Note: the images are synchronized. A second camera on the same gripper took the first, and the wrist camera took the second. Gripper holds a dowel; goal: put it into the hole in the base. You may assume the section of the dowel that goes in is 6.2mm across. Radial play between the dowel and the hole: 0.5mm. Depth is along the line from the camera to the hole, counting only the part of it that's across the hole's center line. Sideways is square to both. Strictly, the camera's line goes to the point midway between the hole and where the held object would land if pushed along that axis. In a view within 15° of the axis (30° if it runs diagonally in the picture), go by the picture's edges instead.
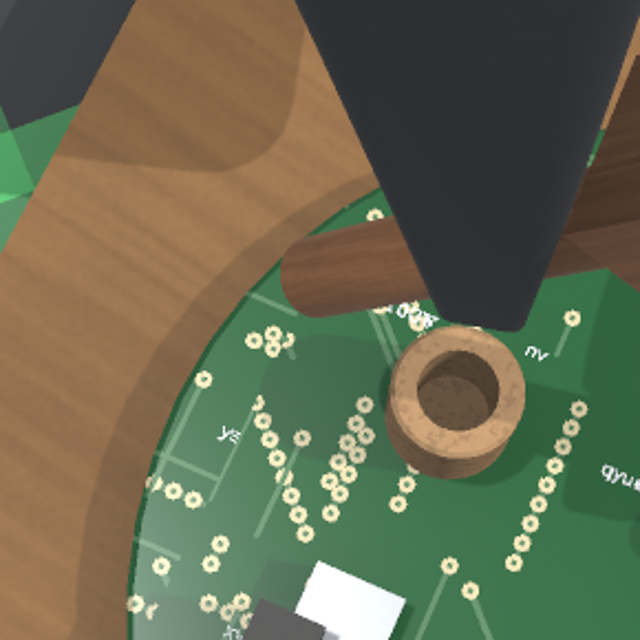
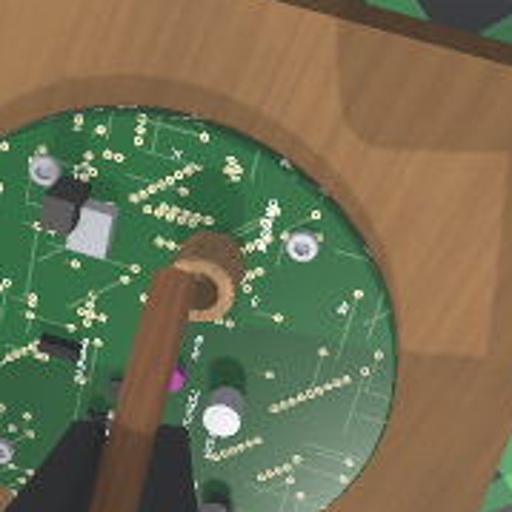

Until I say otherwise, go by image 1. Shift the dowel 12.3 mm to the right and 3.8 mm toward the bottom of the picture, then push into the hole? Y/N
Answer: No. Tilt the dowel's back end 31° to the left and 7° toward the top of the picture, pivoting on its tip. Then make that move, and guide it straight in.

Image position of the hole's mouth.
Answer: [458, 390]

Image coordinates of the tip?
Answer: [316, 277]

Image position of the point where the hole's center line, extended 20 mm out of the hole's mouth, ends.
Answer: [479, 330]

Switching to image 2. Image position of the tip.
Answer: [175, 278]

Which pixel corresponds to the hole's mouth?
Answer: [197, 291]

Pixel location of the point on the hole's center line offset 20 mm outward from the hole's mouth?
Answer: [166, 355]

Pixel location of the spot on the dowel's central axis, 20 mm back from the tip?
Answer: [140, 409]

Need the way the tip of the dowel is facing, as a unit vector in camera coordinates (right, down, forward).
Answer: [0.19, -0.82, 0.54]

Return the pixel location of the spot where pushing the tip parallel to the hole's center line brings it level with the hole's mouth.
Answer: [206, 219]

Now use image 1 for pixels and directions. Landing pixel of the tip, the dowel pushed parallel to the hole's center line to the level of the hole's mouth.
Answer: [315, 343]

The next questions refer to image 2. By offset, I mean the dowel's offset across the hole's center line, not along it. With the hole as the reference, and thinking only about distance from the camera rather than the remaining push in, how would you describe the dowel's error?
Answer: Closer to the camera than the target

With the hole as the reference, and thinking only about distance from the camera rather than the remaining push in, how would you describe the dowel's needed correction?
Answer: Further from the camera
